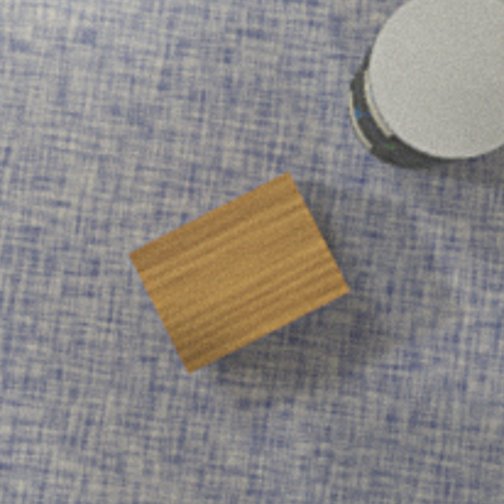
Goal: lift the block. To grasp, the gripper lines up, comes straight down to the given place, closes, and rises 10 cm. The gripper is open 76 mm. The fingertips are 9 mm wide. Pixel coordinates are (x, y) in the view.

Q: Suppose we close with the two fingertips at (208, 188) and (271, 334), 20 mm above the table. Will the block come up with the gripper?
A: Yes.
